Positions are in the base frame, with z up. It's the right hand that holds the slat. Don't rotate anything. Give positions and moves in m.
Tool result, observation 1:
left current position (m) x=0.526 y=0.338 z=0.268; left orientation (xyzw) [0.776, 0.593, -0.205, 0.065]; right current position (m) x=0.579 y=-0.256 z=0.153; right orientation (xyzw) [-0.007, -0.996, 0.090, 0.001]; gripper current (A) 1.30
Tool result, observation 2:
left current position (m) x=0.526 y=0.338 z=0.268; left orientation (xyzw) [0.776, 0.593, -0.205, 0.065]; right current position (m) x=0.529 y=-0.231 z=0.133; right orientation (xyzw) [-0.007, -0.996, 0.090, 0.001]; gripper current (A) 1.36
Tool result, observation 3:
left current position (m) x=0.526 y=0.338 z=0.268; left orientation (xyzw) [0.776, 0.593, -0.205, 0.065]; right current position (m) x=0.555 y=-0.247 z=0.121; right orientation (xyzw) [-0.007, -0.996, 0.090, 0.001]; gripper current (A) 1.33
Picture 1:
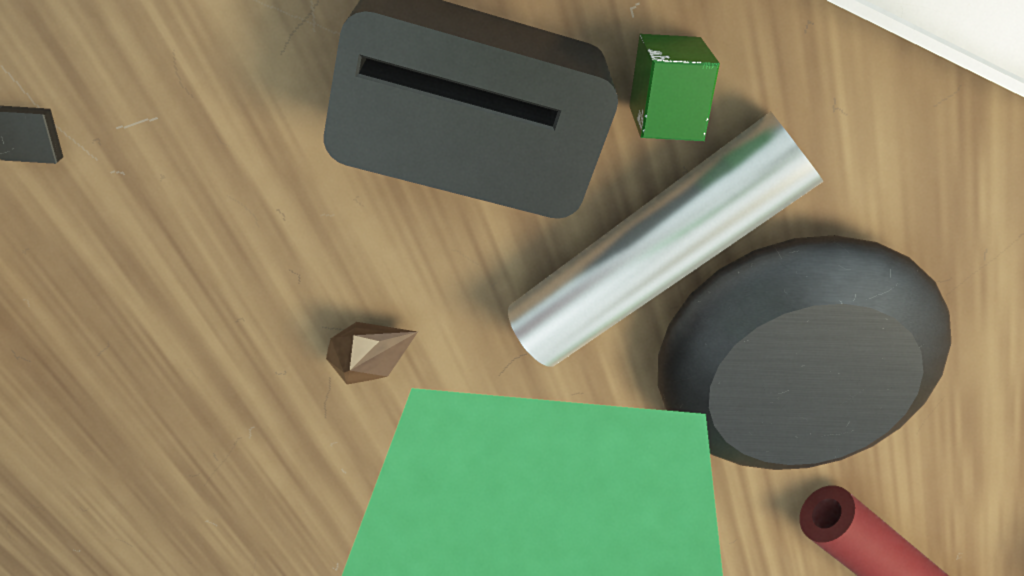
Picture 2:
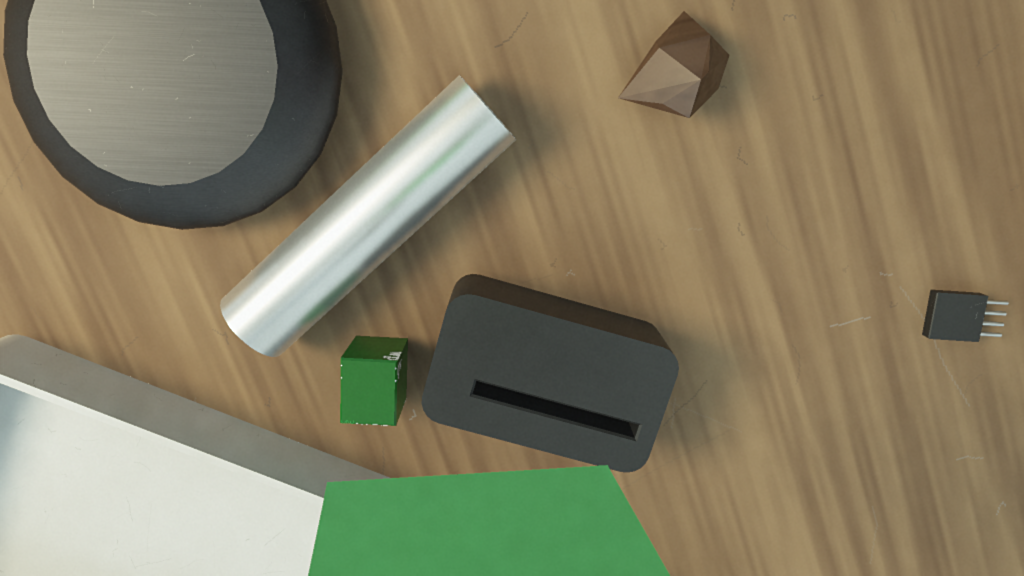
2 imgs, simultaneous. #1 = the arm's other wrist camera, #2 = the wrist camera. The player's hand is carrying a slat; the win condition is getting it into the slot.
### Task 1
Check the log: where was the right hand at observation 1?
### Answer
x=0.579 y=-0.256 z=0.153
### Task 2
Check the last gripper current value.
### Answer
1.33 A
